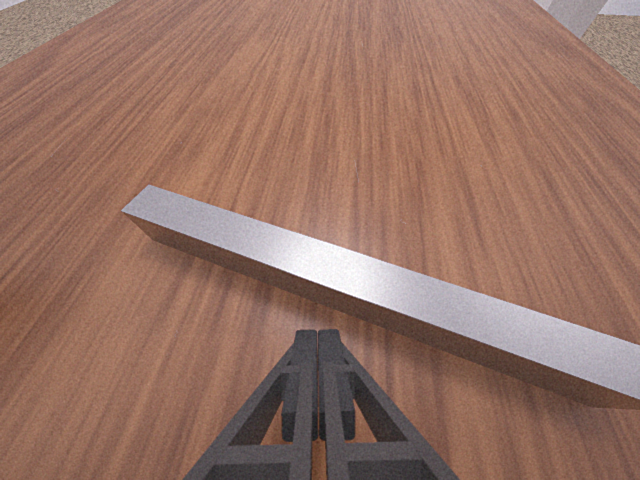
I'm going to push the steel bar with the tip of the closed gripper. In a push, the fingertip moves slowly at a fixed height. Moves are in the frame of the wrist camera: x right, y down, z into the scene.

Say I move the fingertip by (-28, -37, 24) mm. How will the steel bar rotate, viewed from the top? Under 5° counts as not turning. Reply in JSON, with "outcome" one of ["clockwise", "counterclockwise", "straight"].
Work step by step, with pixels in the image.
The push goes from (317, 339) to (261, 244).
In the image, it goes mostly up.
The center of mass is at (341, 281).
The push's line passes left of the center of mass.
Pushing up, left of the center of mass, turns it clockwise.
Answer: {"outcome": "clockwise"}
